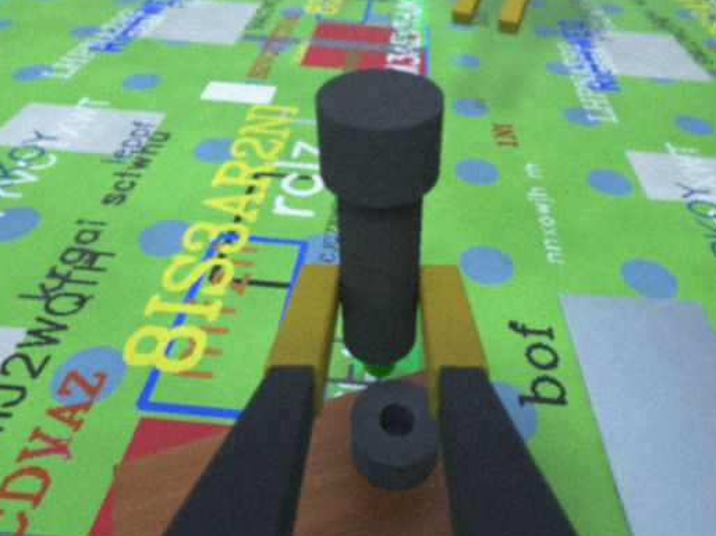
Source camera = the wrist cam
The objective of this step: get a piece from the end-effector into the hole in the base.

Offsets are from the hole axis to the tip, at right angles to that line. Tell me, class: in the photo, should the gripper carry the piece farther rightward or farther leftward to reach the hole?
It should carry it farther rightward.

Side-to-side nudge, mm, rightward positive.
5.0 mm

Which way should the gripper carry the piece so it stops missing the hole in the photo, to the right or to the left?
It should carry it to the right.

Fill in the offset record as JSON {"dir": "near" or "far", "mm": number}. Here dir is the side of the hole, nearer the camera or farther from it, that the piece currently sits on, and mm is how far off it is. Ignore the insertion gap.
{"dir": "near", "mm": 1.2}

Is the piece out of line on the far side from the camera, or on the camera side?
On the camera side, 1.2 mm.

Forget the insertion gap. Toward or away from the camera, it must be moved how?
Away from the camera

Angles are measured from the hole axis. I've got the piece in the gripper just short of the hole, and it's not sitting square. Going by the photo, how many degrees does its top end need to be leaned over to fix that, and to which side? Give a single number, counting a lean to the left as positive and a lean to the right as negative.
-3°
